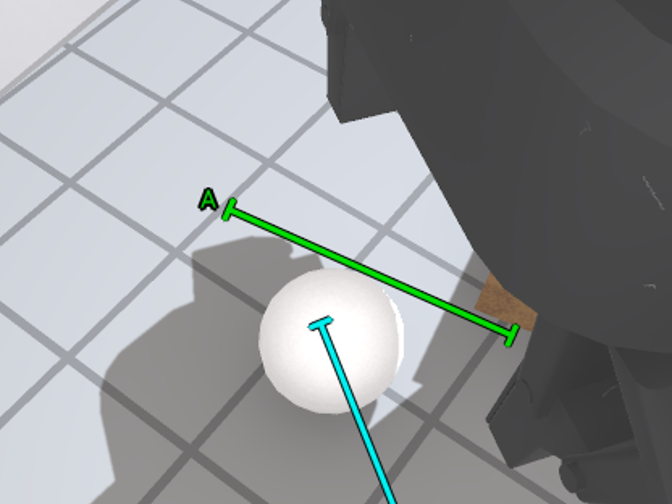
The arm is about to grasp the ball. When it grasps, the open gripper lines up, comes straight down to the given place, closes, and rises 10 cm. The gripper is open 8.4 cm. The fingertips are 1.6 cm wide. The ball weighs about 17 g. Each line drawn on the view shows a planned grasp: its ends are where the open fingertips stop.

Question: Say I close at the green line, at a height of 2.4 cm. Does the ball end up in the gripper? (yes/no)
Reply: no
